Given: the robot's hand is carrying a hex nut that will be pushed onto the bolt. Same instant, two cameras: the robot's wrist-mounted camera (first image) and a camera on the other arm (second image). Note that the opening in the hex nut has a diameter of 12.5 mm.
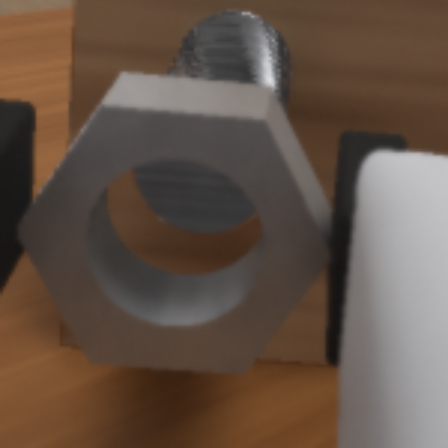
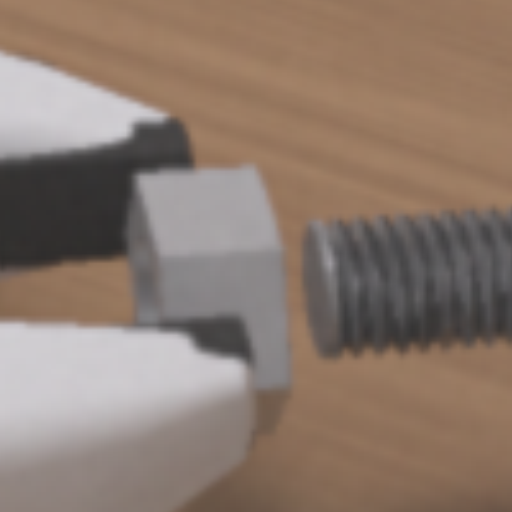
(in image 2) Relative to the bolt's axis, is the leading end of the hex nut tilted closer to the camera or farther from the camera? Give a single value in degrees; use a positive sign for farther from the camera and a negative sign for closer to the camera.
0
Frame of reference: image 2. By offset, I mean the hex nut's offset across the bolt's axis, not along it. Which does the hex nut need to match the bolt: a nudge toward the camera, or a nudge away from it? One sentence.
It needs a nudge toward the camera.
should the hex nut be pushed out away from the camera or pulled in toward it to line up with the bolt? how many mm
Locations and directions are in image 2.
pulled in toward the camera, 1 mm
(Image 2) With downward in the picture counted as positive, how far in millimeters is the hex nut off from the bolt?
+1 mm
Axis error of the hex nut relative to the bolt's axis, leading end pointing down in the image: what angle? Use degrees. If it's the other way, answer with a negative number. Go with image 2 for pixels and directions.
0
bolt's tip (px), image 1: (204, 168)
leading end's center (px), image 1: (189, 199)
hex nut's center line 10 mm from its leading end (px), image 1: (175, 243)
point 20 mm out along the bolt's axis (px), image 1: (178, 255)
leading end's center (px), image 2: (268, 302)
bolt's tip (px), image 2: (314, 290)
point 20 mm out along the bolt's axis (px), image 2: (76, 308)
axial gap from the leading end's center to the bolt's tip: 4 mm
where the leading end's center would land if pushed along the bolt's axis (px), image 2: (312, 298)
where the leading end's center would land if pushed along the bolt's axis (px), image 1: (193, 184)
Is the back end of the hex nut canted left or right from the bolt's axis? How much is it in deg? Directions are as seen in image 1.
0°
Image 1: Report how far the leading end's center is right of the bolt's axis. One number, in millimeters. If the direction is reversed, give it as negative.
0
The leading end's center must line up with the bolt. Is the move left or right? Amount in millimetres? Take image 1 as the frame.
0 mm
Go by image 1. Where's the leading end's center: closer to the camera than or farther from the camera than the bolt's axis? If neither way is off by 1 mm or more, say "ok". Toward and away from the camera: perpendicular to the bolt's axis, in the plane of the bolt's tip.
farther
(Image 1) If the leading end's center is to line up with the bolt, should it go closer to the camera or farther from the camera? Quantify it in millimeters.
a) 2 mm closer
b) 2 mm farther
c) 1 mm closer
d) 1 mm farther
a
